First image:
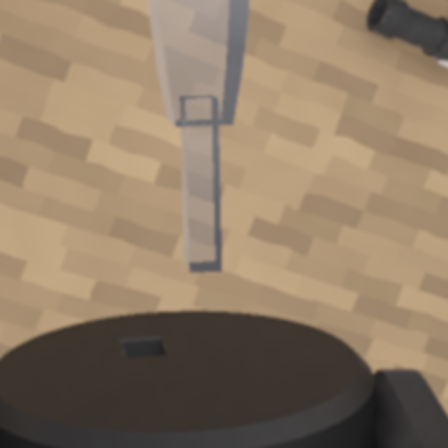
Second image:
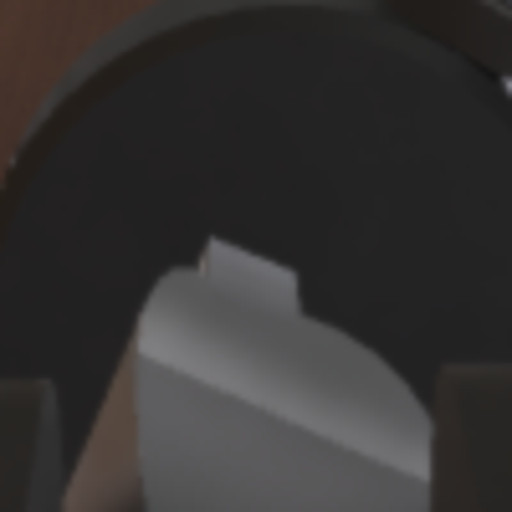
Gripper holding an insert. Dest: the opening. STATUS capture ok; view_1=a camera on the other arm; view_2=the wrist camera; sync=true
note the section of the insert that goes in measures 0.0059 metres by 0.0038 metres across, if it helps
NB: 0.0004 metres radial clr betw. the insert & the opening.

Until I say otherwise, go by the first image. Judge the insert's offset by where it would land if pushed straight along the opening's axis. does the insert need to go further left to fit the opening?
yes
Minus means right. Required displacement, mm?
7.1 mm
